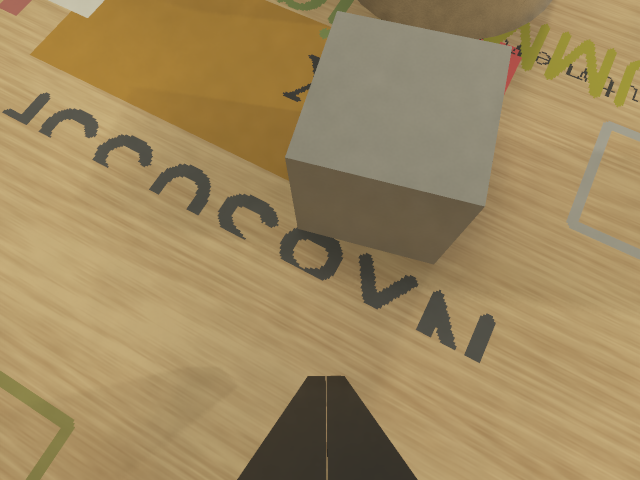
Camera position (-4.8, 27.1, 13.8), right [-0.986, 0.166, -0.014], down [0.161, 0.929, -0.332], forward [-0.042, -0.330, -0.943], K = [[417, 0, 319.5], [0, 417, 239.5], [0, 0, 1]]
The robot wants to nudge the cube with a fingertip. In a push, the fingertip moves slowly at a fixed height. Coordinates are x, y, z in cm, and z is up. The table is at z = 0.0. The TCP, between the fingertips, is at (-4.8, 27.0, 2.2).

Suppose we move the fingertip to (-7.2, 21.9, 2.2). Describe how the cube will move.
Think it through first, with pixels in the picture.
The push goes from (326, 384) to (375, 196).
In the picture, it goes mostly up.
The center of mass is at (390, 150). Projected to the push's height, it's at (389, 154).
The push's line passes through the center of mass.
Pushing up, through the center of mass, slides it with almost no turn.
Answer: It slides along with almost no turn.

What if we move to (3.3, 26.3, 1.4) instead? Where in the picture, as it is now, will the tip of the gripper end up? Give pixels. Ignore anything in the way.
(38, 408)

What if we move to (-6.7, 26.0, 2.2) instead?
(388, 333)

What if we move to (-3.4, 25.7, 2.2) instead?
(266, 343)

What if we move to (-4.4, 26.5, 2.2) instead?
(310, 367)
